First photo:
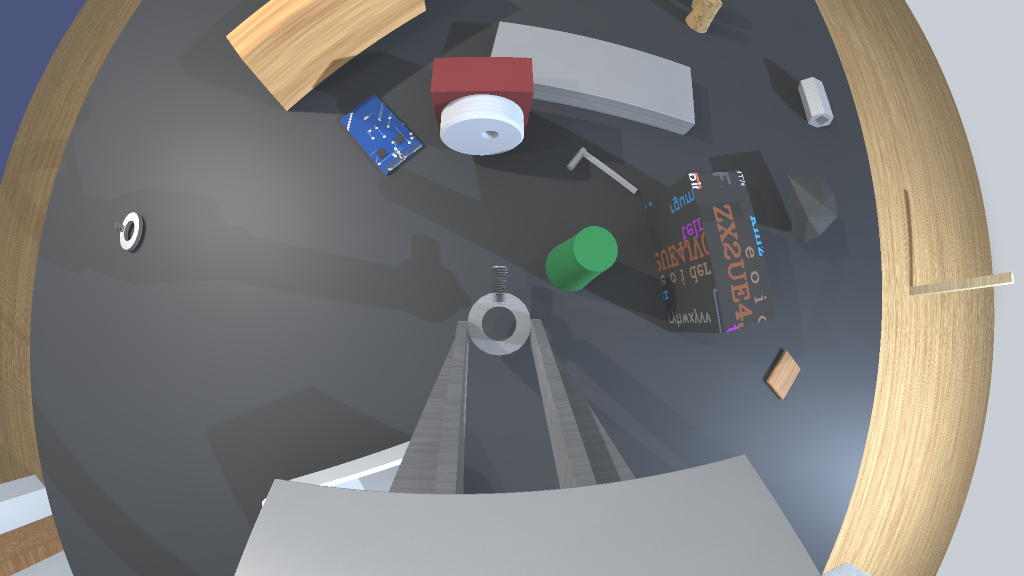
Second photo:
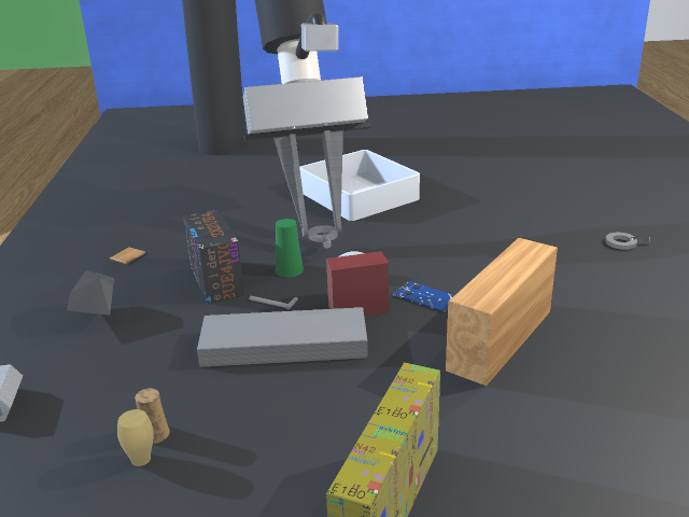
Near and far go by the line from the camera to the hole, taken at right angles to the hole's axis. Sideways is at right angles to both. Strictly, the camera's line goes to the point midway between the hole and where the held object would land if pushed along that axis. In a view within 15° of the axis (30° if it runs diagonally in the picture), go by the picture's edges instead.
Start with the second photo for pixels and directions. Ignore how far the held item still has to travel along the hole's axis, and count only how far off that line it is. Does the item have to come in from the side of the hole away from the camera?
Yes

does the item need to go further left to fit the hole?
no

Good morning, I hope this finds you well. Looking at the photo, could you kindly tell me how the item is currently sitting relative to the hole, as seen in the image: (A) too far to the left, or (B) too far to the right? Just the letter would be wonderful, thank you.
A

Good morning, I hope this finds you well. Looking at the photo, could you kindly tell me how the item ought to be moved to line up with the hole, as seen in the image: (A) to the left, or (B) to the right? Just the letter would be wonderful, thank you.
B
